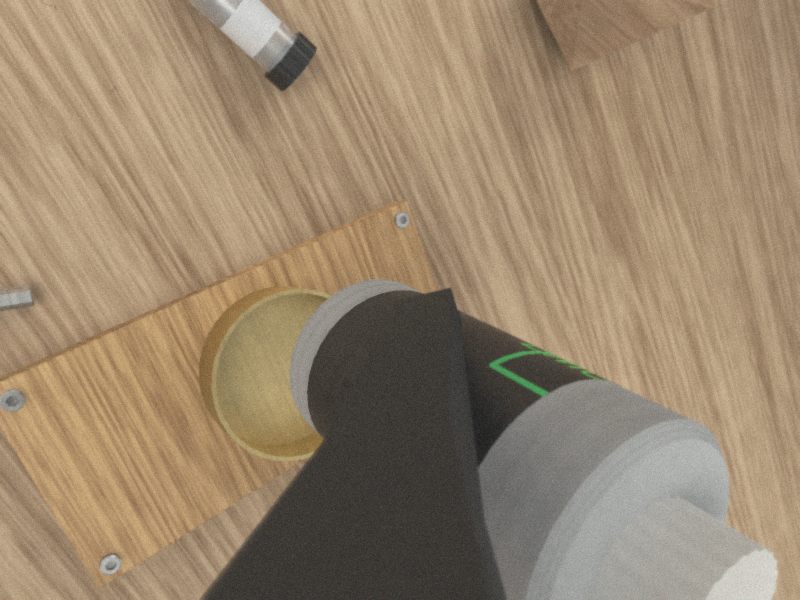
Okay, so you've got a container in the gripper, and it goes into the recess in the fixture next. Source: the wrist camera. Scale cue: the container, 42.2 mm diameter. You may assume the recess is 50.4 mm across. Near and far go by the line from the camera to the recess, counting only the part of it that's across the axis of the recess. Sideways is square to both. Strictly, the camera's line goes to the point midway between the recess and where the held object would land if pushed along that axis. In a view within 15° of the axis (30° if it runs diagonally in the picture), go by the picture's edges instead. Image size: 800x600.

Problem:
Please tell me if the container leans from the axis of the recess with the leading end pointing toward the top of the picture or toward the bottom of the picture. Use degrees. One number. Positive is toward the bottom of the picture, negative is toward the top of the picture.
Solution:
-10
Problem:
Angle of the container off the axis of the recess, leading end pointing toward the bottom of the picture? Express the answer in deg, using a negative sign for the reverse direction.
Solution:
-10
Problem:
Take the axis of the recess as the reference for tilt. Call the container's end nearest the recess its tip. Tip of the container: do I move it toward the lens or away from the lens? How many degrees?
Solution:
Away from the lens, 5°
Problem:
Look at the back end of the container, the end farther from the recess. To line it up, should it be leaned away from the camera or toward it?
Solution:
Toward it
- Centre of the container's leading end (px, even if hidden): x=365, y=358
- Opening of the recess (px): x=299, y=375
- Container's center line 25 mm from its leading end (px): x=419, y=398
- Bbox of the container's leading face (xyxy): [294, 285, 427, 427]
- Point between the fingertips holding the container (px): x=461, y=406
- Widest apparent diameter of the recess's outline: 167 px
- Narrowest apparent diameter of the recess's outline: 150 px
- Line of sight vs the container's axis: 36 degrees
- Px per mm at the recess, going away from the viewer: 3.0
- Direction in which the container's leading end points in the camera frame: [-0.52, -0.28, 0.81]
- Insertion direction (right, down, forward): [-0.53, -0.09, 0.85]
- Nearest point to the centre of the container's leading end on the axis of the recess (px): x=357, y=403
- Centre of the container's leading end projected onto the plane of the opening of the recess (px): x=306, y=338
